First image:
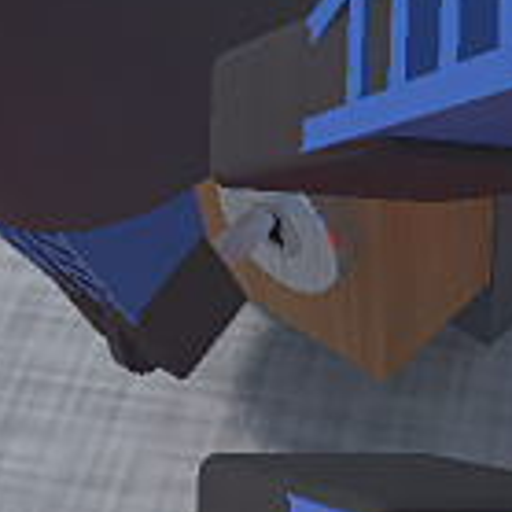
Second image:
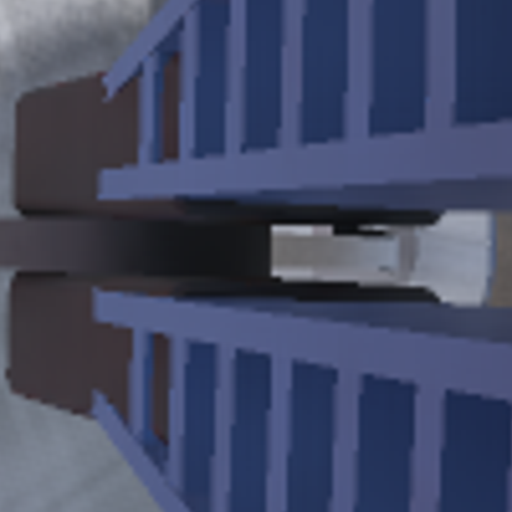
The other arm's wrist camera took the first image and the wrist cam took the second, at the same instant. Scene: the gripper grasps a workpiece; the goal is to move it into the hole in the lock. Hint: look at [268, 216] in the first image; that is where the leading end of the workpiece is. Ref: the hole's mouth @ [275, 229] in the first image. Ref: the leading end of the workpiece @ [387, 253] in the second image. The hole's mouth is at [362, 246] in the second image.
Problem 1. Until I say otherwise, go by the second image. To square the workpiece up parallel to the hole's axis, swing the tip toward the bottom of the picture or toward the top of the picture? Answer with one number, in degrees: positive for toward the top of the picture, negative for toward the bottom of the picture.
0

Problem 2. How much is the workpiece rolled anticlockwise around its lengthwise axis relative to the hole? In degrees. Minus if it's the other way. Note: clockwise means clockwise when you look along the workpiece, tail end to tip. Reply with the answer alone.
8

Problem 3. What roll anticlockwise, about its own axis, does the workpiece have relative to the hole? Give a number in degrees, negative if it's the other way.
8

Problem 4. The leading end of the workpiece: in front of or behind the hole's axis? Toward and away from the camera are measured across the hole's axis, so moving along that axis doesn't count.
in front

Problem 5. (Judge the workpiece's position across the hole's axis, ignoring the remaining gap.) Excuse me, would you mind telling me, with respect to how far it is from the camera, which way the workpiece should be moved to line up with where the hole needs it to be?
Farther from the camera
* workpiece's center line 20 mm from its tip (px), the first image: [191, 280]
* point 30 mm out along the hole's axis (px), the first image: [159, 325]
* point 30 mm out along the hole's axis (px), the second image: [94, 236]
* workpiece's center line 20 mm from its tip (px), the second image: [215, 248]
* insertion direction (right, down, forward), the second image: [0.75, 0.03, 0.66]
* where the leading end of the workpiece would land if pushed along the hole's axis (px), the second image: [398, 254]
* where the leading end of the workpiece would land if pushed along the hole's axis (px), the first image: [273, 212]
